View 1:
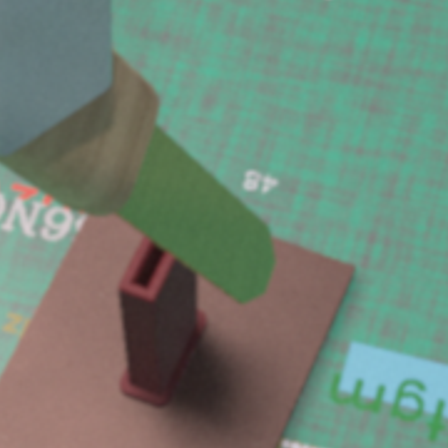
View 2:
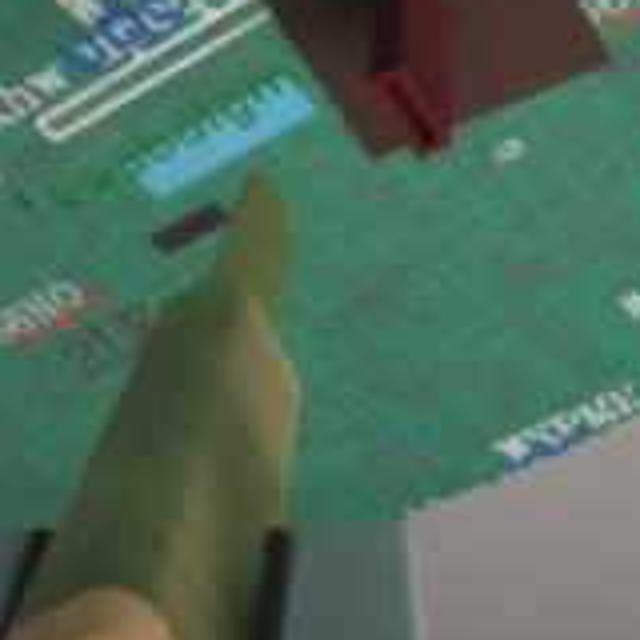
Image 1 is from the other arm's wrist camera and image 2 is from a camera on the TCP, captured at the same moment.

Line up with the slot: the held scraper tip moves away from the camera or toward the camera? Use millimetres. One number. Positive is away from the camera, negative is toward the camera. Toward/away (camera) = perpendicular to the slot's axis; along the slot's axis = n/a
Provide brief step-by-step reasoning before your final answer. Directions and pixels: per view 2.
View 2: leading end at [275, 192], slot at [409, 115]
View 1: leading end at [269, 277], slot at [157, 250]
Let g be the gap along the axis, d the offset away from view 2's camera, and s the offset to the right in view 2
s ≈ -22.3 mm
In view 2 it looks 14.1 mm out along the axis: 0.63 g + 0.78 d + 0.06 s = 14.1
In view 1 it looks 19.6 mm across the axis (right is positive): 0.88 d - 0.48 s = 19.6
Solving: g = 12.0 mm, d = 10.1 mm
Answer: -10.1
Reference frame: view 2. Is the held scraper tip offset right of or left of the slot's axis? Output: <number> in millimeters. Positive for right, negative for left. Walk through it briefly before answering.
Leading end at [275, 192], slot at [409, 115]
Gap along the axis ≈ 12.2 mm
Pushed straight in, it lands at [284, 146]
Its miss has a component of 121.0 px left
Scale that way ≈ 5.41 px/mm
Offset = 121.0 / 5.41 = 22.4 mm
Answer: -22.4
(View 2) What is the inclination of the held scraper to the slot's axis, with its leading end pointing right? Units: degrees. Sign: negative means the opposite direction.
0
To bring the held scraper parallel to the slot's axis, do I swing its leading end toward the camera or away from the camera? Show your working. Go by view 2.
If it were straight, the held scraper would be seen about 43° from end-on
It's seen about 17° from end-on
Its back end leans 43 - 17 = 26° toward the camera, so its leading end points away from the camera
Answer: toward
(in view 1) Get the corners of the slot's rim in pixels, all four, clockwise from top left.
[167, 215], [180, 220], [147, 286], [133, 281]
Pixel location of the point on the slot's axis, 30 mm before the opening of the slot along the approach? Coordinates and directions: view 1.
[151, 155]
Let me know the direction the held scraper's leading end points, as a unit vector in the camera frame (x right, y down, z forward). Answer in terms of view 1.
[0.38, 0.13, 0.92]
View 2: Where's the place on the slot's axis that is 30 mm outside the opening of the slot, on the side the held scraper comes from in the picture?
[404, 235]
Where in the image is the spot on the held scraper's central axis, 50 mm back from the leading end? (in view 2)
[243, 303]
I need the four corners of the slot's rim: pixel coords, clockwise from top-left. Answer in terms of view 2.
[381, 86], [395, 81], [435, 142], [422, 147]
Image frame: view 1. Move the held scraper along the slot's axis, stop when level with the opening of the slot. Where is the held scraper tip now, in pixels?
[266, 312]
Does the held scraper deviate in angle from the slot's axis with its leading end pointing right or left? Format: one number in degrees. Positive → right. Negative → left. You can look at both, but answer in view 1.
+22
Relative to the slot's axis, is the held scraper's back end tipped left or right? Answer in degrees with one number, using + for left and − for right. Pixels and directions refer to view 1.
+22
